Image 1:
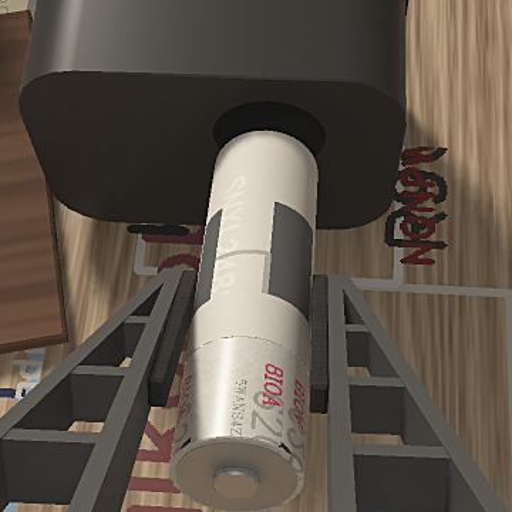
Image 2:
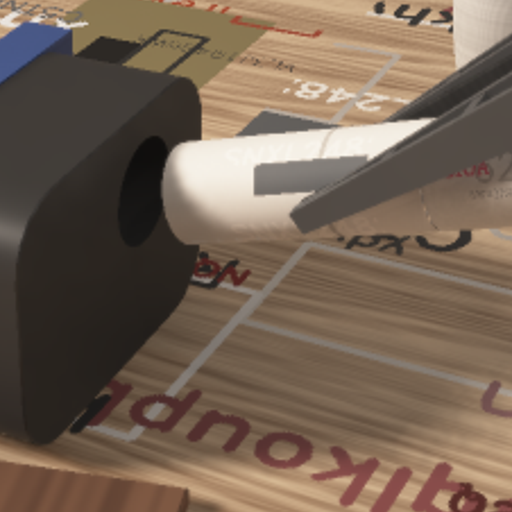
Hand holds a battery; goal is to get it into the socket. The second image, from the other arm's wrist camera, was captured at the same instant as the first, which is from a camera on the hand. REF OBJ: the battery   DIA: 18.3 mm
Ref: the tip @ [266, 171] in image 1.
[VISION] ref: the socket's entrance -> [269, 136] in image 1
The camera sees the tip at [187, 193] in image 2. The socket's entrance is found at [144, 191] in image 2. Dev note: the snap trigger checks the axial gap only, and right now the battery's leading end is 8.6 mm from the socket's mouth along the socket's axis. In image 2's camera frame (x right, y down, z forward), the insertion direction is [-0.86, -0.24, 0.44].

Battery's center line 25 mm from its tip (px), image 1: [256, 269]
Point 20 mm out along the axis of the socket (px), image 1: [263, 231]
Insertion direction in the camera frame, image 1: [0.05, -0.91, 0.41]
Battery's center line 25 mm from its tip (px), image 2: [314, 184]
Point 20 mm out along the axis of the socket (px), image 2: [246, 214]
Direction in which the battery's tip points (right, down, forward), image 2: [-0.81, 0.02, 0.59]
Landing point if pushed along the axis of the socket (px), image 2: [144, 184]
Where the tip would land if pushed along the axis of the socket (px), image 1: [268, 131]
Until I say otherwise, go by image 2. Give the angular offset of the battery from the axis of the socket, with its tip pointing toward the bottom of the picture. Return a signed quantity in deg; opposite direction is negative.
15
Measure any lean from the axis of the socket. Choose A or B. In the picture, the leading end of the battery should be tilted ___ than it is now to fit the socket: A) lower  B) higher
B
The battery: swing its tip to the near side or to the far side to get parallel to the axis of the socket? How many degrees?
10° to the near side
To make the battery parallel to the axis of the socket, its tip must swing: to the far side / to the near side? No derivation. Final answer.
Near side
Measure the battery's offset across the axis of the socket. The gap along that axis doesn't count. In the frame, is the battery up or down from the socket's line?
It's up from the line in the frame.
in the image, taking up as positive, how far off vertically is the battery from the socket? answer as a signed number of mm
+1.3 mm
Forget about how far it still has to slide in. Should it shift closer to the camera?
No
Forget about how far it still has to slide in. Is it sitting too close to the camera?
Yes
